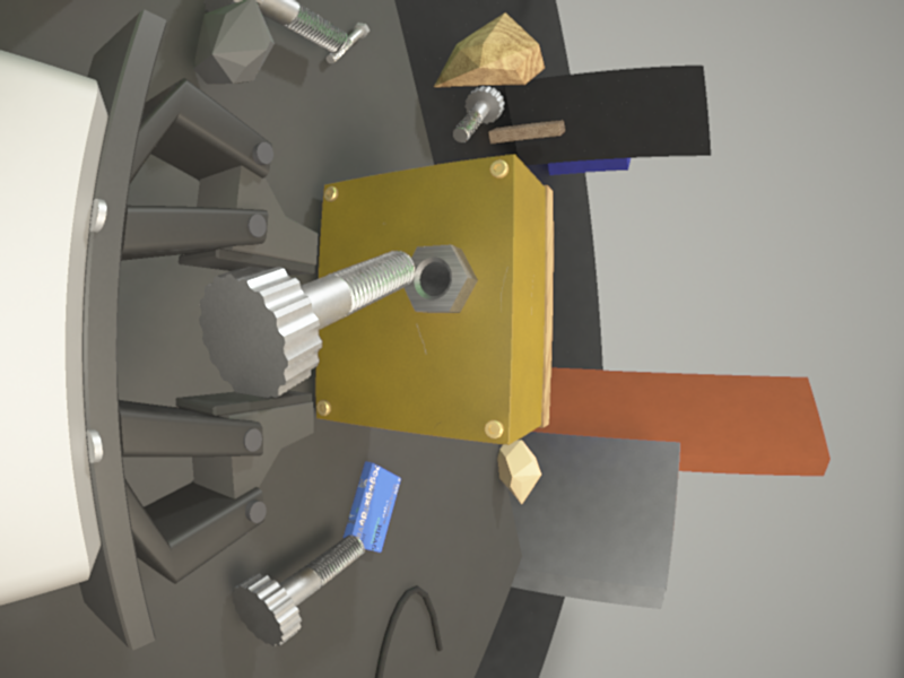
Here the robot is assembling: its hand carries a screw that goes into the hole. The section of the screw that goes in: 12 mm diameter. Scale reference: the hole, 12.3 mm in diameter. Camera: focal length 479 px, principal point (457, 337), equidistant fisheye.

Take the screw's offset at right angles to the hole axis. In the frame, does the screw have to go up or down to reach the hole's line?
It has to go down in the frame.

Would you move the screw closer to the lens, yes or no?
Yes

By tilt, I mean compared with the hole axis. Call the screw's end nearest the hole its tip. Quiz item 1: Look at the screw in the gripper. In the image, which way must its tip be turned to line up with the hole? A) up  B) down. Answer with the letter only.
B

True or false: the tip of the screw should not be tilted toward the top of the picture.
True

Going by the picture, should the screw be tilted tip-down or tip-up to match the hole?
tip-down
